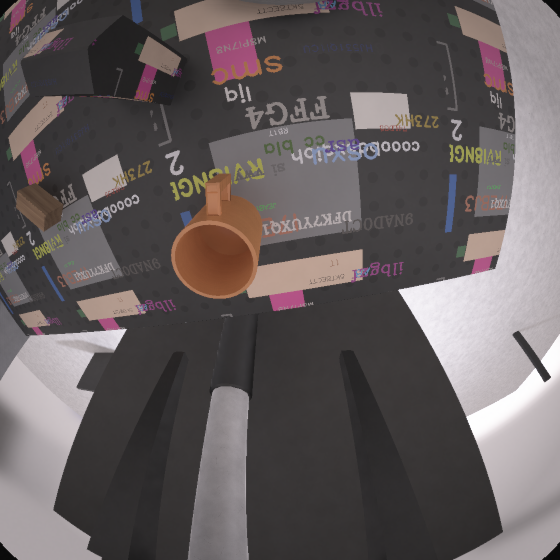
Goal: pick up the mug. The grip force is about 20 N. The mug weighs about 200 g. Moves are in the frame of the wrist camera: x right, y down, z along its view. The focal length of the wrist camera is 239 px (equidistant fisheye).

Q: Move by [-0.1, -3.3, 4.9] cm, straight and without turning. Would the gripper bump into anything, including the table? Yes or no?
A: No
